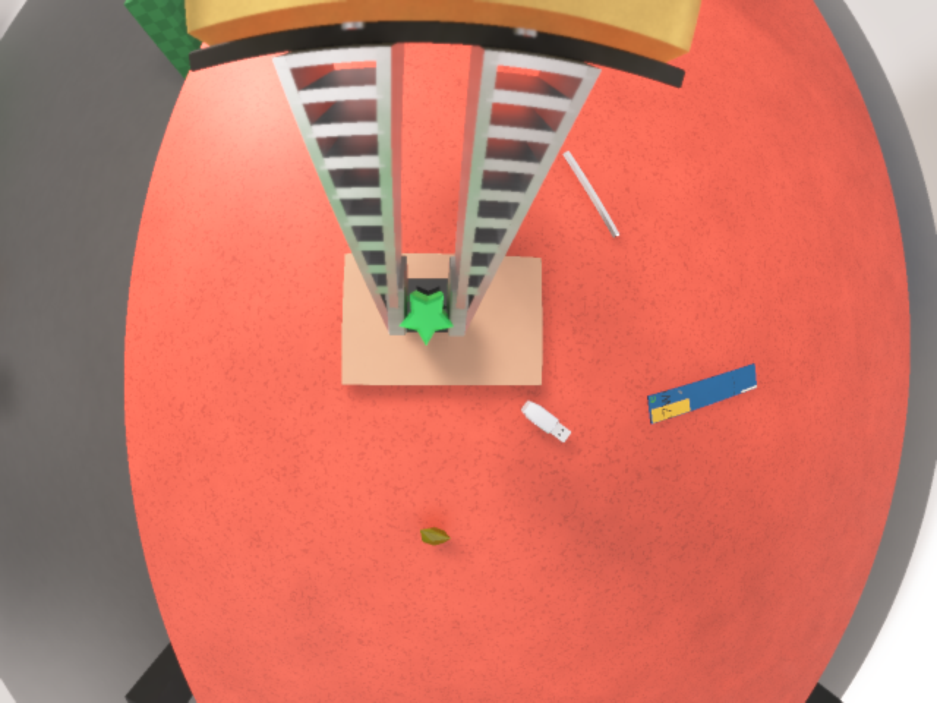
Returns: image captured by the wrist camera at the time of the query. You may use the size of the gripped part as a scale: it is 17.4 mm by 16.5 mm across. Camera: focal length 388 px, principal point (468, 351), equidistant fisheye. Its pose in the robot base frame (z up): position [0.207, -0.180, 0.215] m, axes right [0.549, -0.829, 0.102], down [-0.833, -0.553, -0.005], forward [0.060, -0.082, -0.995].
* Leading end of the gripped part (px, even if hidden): (428, 307)
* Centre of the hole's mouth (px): (428, 301)
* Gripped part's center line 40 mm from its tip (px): (426, 315)
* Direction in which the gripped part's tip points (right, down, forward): [-0.09, -0.18, 0.98]
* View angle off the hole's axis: 8°

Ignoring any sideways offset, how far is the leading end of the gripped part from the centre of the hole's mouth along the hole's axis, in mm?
Hard to tell when looking along the axis: about 24 to 44 mm. A side view would help.
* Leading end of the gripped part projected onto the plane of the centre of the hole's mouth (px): (428, 313)
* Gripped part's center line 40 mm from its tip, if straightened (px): (427, 293)

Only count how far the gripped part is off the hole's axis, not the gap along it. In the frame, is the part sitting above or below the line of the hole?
Below

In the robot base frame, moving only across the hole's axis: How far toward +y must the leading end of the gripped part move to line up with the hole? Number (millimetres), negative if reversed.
+3

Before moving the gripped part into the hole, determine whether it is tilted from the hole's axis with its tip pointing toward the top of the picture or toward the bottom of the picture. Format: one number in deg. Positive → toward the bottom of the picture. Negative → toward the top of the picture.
-10

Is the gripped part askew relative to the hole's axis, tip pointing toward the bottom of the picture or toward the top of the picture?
Up

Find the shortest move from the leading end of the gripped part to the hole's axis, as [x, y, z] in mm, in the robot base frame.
[5.1, 3.5, 0.0]

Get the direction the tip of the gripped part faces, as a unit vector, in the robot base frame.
[0.16, 0.09, -0.98]

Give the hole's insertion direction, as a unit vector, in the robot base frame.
[0.00, 0.00, -1.00]
